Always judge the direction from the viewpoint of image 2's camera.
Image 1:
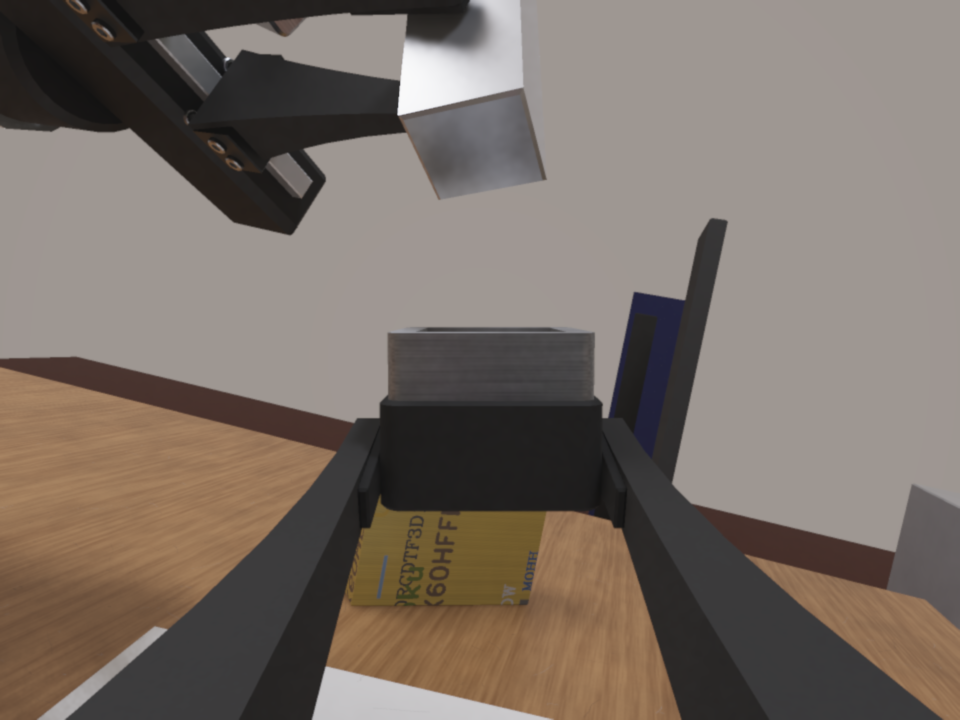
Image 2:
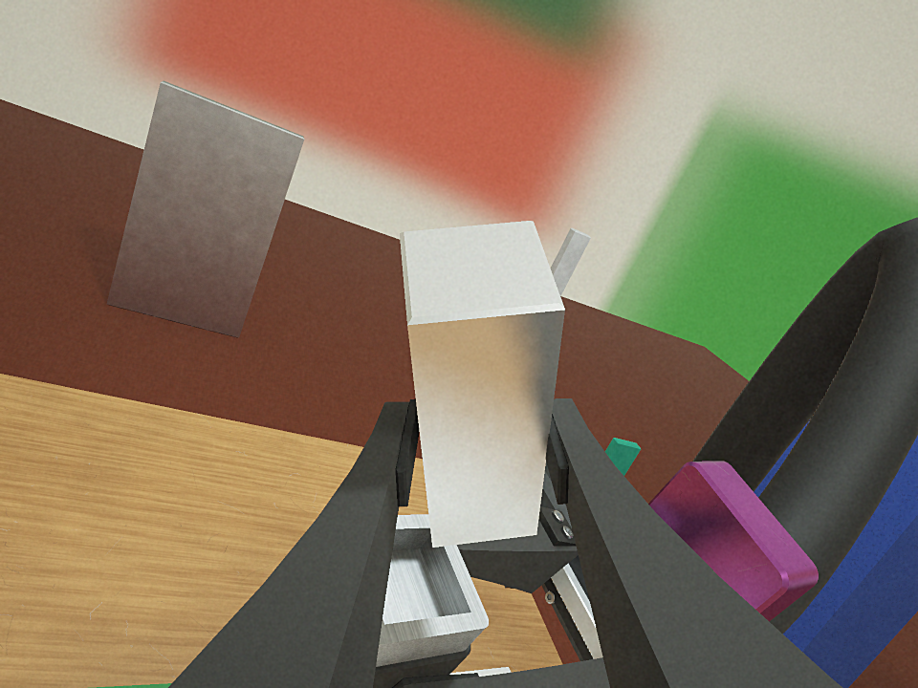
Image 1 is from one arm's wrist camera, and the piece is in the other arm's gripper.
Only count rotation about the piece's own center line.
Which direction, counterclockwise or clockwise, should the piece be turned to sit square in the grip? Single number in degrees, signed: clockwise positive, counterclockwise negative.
6

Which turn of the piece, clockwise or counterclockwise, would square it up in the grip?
Clockwise
